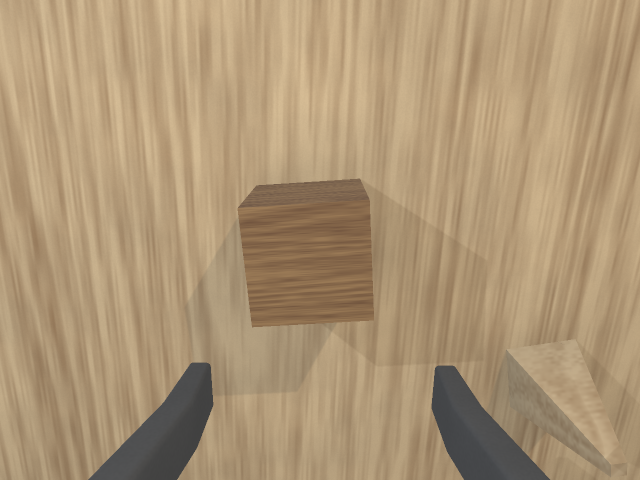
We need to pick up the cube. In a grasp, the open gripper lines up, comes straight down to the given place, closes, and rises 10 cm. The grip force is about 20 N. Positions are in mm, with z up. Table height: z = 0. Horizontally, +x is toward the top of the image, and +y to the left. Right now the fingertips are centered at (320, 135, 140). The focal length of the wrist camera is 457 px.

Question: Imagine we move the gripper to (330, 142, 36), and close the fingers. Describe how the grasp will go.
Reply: It's held firmly, and lifts cleanly.

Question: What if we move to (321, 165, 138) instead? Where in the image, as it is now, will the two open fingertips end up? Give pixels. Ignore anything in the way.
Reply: (117, 379) and (335, 381)

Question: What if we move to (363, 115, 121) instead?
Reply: (279, 233) and (491, 235)

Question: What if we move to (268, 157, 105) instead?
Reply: (186, 443) and (351, 445)

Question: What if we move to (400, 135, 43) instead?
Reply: (250, 111) and (397, 112)
